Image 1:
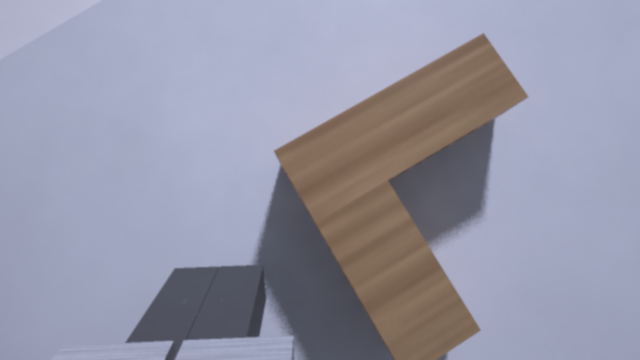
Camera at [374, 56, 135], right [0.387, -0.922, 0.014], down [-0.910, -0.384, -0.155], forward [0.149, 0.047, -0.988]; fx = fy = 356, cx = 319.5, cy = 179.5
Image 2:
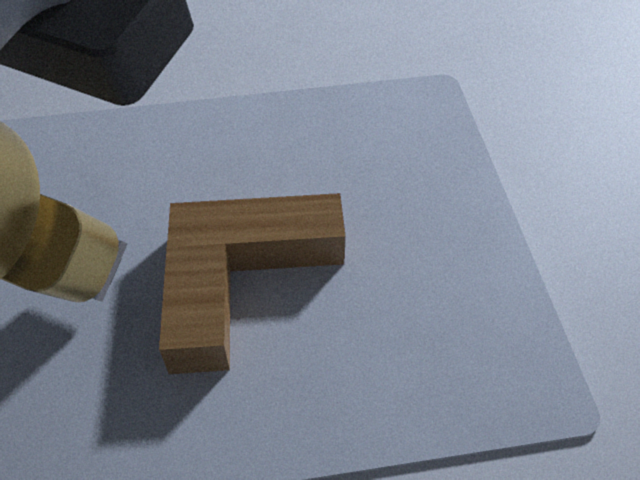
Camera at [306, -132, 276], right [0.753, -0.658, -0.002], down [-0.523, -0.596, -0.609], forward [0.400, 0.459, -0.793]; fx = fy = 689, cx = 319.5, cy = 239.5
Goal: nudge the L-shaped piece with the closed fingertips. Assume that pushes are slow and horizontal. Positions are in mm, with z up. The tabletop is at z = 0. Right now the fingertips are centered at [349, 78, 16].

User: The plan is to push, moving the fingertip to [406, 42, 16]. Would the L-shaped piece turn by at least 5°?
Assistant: Yes
